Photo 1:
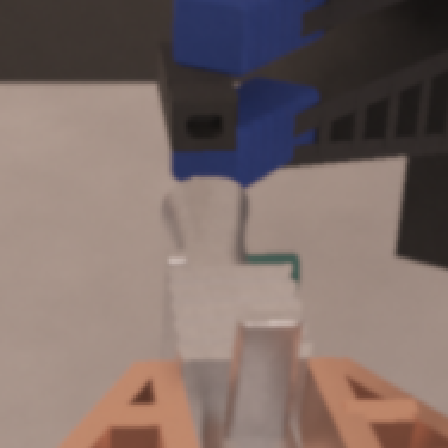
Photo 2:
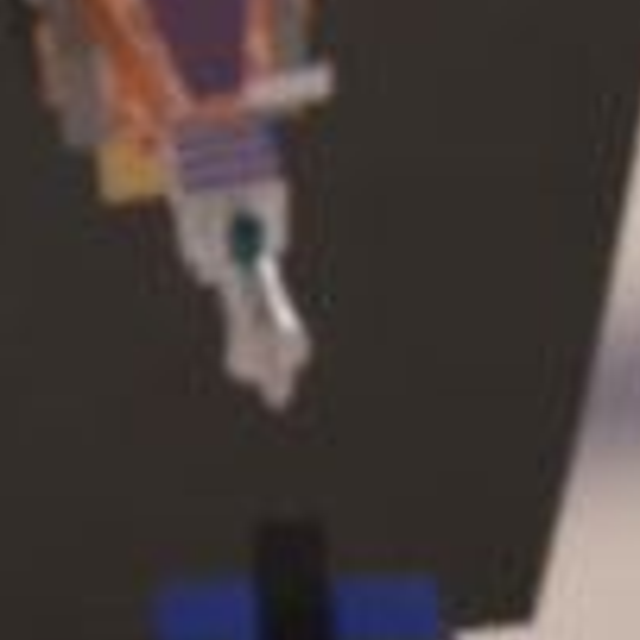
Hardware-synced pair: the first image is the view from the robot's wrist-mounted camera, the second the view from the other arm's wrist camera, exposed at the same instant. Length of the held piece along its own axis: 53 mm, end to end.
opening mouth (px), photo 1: [204, 126]
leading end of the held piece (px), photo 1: [199, 181]
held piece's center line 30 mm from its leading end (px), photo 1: [234, 369]
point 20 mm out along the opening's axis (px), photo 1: [224, 195]
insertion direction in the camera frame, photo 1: [0.02, -0.55, 0.83]
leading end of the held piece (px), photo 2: [280, 401]
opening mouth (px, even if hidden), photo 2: [287, 536]
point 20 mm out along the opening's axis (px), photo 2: [280, 355]
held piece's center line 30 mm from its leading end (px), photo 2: [221, 171]
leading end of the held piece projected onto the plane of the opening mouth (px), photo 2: [286, 547]
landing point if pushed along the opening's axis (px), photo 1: [185, 128]
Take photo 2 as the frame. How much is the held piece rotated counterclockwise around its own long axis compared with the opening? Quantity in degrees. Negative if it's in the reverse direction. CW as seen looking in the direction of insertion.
-1.2
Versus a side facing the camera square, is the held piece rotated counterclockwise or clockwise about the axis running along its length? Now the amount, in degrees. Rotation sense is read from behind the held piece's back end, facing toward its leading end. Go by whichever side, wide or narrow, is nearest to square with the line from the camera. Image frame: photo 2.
Unclear from this view: probably between 54.0° clockwise and 20.0° counterclockwise. A closer look or another angle would help.
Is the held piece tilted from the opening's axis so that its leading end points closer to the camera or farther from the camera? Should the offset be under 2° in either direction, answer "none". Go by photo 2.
none
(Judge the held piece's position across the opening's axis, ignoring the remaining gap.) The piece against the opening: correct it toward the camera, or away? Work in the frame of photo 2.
toward the camera
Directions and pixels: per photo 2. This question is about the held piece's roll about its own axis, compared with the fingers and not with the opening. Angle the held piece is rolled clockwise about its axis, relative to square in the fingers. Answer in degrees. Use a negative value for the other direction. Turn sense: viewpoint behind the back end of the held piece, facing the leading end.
0.0
